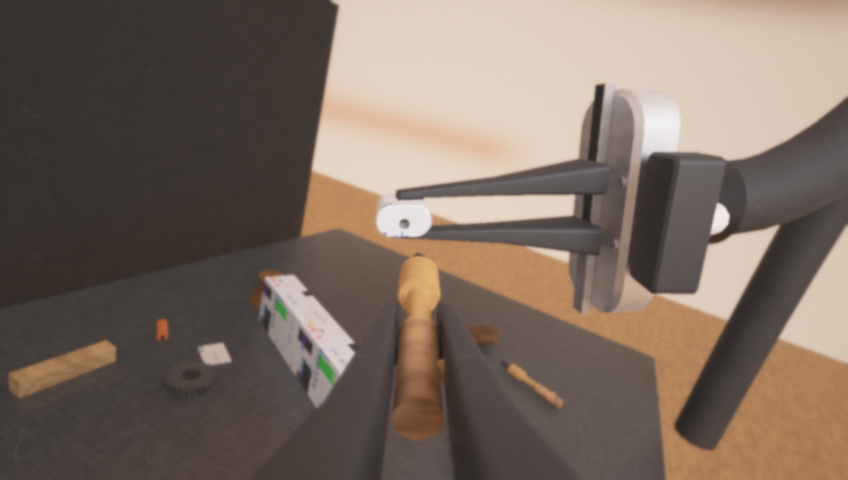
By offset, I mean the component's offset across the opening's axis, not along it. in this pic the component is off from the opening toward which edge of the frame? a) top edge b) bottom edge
b
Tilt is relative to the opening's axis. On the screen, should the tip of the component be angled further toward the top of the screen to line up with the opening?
No
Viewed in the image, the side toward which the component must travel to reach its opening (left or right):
Left
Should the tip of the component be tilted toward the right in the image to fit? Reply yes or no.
no
